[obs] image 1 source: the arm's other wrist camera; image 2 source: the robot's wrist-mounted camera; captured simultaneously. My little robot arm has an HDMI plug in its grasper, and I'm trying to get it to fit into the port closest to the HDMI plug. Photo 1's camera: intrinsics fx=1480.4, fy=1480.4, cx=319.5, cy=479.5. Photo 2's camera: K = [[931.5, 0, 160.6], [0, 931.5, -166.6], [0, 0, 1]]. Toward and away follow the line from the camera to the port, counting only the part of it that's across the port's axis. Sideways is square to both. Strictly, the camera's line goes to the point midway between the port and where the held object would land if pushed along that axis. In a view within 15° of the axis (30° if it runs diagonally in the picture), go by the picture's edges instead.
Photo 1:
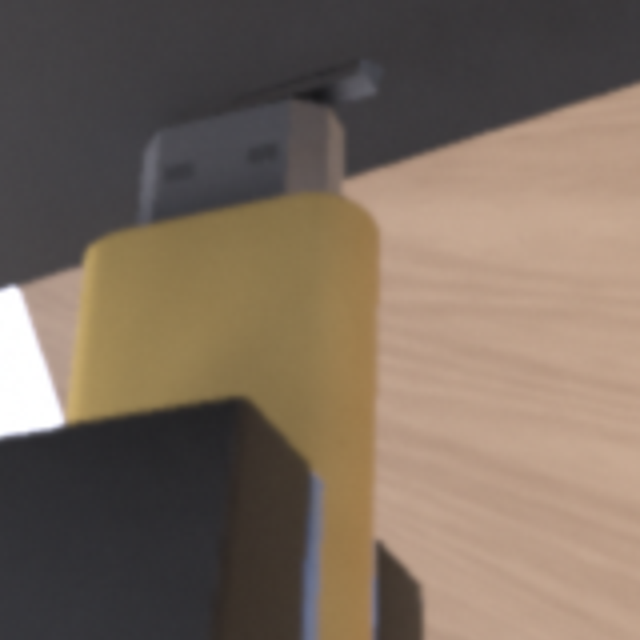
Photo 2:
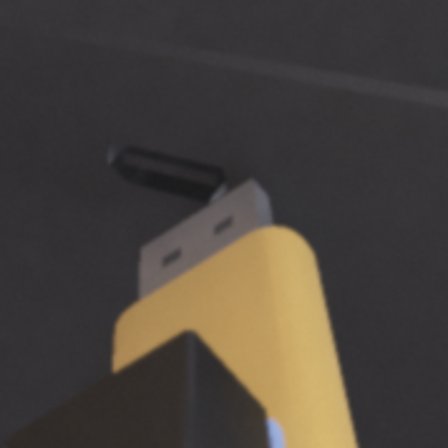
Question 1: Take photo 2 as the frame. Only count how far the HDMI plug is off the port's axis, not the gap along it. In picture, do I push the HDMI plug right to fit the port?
No
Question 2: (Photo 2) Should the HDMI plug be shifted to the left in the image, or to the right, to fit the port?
It should be shifted to the left.
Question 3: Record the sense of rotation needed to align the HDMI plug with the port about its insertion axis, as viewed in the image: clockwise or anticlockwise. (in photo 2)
clockwise
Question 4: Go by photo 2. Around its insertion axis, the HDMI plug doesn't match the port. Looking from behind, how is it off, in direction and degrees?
Counter-clockwise by 31°
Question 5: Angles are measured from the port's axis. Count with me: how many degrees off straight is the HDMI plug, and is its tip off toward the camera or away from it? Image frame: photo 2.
16 degrees, away from the camera.
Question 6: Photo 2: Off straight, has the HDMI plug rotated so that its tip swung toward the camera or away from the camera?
Away from the camera
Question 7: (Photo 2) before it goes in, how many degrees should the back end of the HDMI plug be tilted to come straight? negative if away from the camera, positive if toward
-16°
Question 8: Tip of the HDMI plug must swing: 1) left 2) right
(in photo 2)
2
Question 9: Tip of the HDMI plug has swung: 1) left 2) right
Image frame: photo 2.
1
